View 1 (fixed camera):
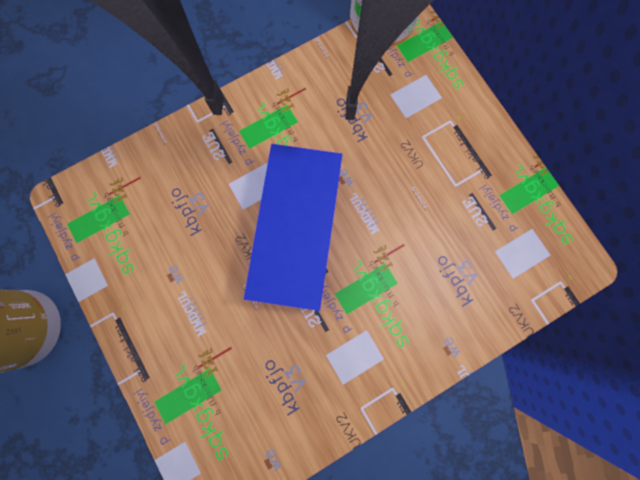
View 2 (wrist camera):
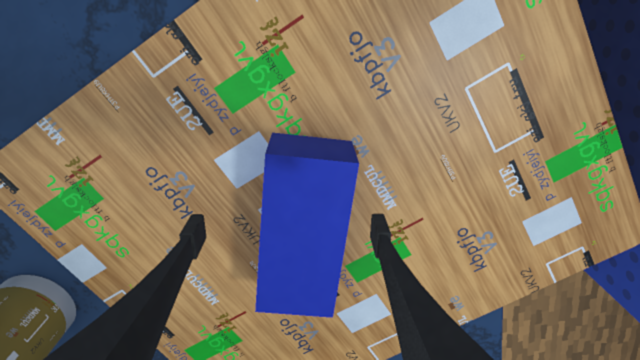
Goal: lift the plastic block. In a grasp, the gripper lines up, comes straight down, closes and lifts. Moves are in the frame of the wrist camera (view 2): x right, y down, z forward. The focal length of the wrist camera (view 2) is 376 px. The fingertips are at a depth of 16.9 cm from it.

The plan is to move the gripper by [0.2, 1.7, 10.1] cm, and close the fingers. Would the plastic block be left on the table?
No

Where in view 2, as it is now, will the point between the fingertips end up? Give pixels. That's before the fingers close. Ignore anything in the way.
[303, 232]
